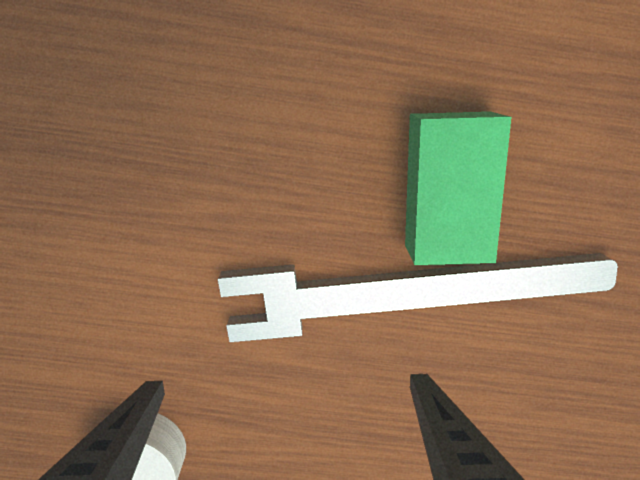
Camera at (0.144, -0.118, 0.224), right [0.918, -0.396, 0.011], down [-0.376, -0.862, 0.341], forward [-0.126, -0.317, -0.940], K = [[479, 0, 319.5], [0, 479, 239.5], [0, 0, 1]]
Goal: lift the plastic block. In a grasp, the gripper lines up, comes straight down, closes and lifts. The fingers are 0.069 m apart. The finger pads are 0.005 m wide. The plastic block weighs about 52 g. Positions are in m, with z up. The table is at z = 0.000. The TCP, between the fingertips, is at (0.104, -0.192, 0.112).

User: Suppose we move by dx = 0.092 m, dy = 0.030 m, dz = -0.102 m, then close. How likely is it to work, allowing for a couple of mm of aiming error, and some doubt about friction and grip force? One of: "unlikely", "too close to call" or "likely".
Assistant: too close to call

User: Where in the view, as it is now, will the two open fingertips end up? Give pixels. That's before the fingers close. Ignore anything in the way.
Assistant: (383, 115) and (541, 111)

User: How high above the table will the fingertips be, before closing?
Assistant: 0.010 m
